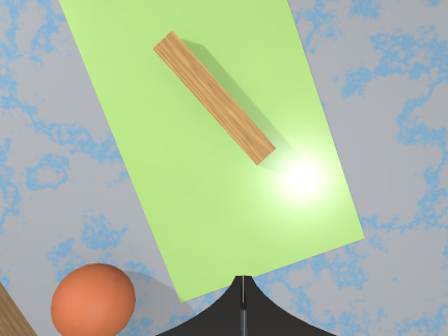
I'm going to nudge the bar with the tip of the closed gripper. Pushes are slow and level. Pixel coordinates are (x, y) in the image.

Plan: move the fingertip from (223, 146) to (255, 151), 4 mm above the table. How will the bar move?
It slides, and turns counterclockwise by about 10° (seen from above).
